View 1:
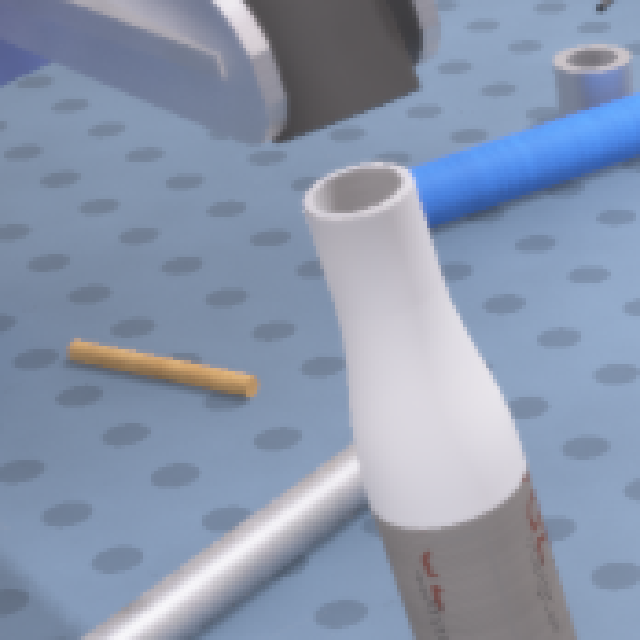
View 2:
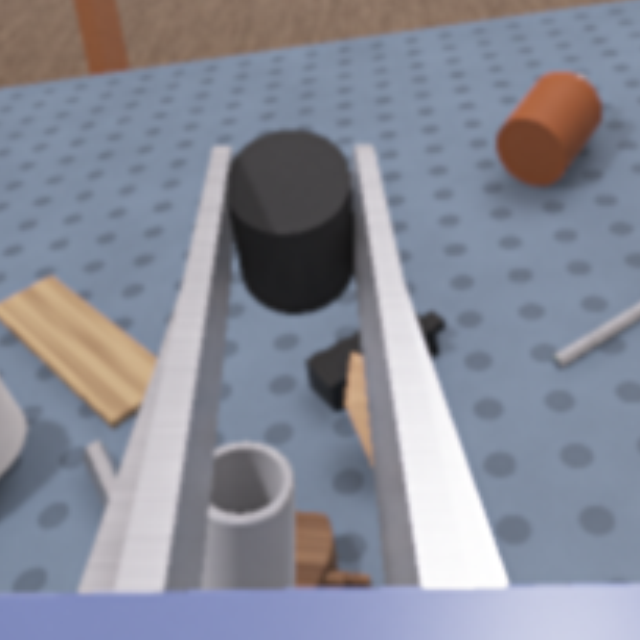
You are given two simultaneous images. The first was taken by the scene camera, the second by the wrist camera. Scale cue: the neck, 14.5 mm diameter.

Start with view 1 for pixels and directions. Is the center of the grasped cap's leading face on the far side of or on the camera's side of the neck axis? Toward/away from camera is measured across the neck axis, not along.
camera's side
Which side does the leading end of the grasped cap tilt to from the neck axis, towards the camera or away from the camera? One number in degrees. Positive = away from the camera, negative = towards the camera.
-24
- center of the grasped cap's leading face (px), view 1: (348, 116)
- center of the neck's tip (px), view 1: (357, 189)
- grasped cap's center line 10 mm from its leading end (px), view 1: (314, 36)
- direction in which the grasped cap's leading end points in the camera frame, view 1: [0.35, 0.91, 0.22]
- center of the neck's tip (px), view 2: (242, 479)
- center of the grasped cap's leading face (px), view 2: (298, 261)
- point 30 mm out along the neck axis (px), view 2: (240, 288)
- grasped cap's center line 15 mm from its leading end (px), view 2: (290, 202)
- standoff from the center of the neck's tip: 21 mm
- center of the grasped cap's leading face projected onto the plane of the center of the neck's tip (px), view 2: (298, 376)
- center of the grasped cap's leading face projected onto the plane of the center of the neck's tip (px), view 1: (394, 265)
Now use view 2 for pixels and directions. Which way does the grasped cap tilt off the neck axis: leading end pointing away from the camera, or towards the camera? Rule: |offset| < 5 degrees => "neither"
away
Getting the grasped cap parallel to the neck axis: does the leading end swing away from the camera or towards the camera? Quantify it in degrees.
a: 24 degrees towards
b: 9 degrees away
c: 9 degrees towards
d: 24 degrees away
a
